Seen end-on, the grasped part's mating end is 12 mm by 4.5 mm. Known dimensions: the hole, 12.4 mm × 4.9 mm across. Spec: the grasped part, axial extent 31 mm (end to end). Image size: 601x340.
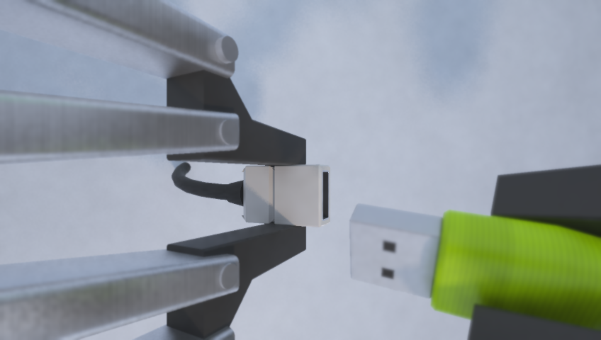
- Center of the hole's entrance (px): (325, 195)
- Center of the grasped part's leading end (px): (353, 241)
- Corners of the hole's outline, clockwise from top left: (322, 171), (328, 171), (328, 217), (322, 219)
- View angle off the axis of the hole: 71 deg
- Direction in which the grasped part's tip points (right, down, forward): [-0.91, -0.13, 0.39]
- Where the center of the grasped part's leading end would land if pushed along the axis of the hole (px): (264, 234)
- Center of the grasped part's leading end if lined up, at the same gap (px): (386, 196)
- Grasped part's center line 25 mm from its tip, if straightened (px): (551, 257)
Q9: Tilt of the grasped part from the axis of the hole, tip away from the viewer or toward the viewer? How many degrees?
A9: Toward, 1 deg
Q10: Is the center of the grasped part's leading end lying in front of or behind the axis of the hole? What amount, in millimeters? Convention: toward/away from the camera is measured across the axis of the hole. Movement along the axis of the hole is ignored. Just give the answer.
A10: In front, 32.3 mm
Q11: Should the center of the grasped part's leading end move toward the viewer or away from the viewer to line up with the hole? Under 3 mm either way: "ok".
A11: Away
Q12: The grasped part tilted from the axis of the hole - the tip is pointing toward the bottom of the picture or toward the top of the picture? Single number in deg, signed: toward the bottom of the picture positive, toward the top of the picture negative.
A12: -7
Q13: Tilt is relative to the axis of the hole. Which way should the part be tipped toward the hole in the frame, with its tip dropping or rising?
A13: dropping
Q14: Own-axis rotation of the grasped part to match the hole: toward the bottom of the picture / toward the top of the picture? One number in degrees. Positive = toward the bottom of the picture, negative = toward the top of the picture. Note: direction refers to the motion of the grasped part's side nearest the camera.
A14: -31
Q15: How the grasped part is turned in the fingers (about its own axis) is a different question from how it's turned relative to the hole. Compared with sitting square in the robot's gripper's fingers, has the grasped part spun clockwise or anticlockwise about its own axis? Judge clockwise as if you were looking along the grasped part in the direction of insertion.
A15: Clockwise
